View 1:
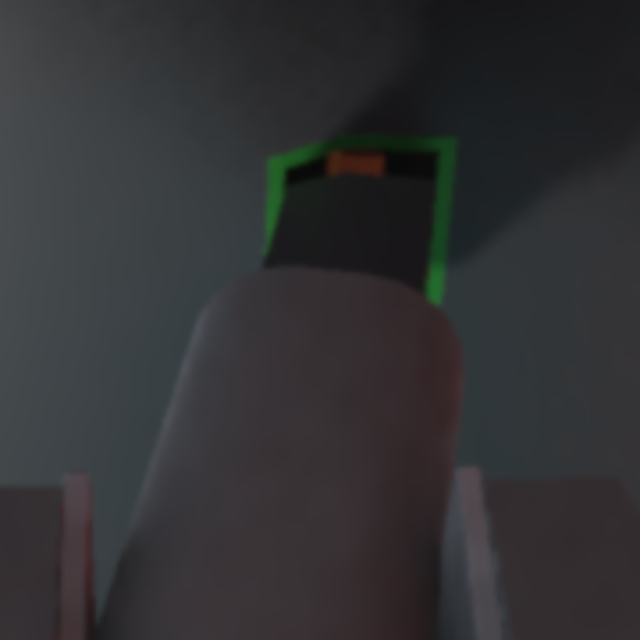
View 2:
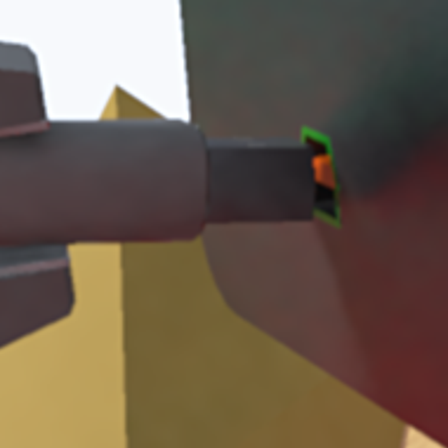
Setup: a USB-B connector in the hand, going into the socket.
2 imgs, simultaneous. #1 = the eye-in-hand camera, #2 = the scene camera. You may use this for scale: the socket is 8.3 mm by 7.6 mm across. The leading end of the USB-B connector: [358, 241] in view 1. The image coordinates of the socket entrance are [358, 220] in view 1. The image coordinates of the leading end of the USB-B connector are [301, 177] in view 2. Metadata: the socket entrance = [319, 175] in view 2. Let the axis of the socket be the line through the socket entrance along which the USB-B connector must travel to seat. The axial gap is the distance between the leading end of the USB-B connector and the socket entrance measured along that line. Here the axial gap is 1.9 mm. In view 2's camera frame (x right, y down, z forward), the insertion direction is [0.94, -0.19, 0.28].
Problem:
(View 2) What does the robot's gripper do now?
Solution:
Swing the USB-B connector's rear end 8° down in the image and 3° away from the camera, pivoting on its tip. Then slide it straight in.
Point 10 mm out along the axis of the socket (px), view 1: [366, 333]
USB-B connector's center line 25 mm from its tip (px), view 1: [286, 575]
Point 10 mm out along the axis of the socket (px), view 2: [226, 191]
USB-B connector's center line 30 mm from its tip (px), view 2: [16, 182]
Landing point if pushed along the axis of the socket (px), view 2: [318, 174]
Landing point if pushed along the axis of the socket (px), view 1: [356, 221]
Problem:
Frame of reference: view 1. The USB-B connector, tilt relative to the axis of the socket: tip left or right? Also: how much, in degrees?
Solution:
Right, 8°
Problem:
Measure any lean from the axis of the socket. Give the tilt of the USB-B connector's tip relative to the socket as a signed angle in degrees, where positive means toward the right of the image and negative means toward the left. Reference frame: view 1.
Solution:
+8°
